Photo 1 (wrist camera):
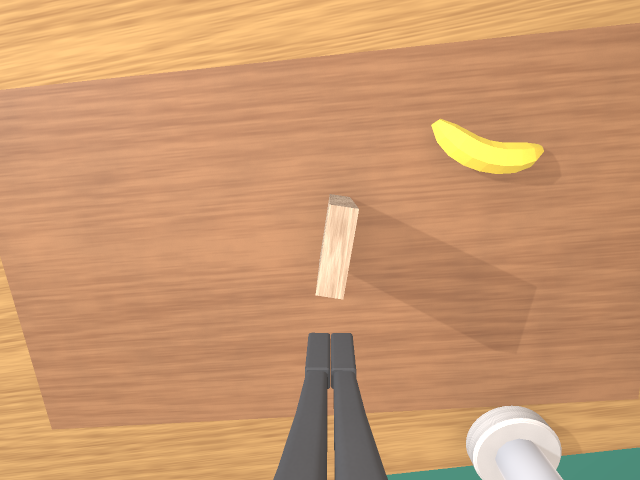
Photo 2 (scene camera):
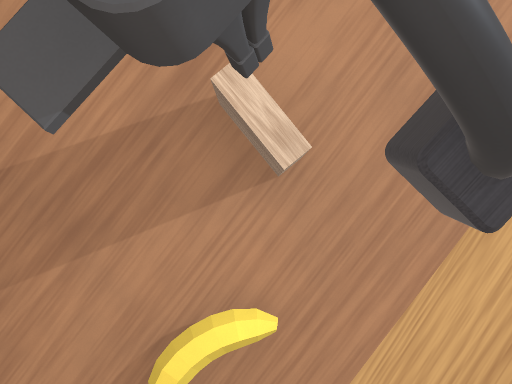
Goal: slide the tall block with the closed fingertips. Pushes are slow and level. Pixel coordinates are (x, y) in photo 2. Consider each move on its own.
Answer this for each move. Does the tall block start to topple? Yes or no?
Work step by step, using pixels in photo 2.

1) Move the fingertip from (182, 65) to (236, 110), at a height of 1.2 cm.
Center of mass: (260, 123)
The push is 1.2 cm up, and the edge of the base is 3.3 cm past the center of mass.
Tipping takes table friction over about 2.8, and most tables have less.
Answer: No

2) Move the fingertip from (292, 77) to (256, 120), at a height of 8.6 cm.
Center of mass: (260, 123)
The push is 8.6 cm up, and the edge of the base is 1.1 cm past the center of mass.
Tipping takes table friction over about 0.1, and most tables have more.
Answer: Yes

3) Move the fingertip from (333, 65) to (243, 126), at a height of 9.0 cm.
Center of mass: (260, 123)
The push is 9.0 cm up, and the edge of the base is 1.0 cm past the center of mass.
Tipping takes table friction over about 0.1, and most tables have more.
Answer: Yes

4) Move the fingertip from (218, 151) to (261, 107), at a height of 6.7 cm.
Center of mass: (260, 123)
The push is 6.7 cm up, and the edge of the base is 1.0 cm past the center of mass.
Tipping takes table friction over about 0.1, and most tables have more.
Answer: Yes

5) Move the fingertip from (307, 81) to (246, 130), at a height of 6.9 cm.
Center of mass: (260, 123)
The push is 6.9 cm up, and the edge of the base is 1.0 cm past the center of mass.
Tipping takes table friction over about 0.1, and most tables have more.
Answer: Yes
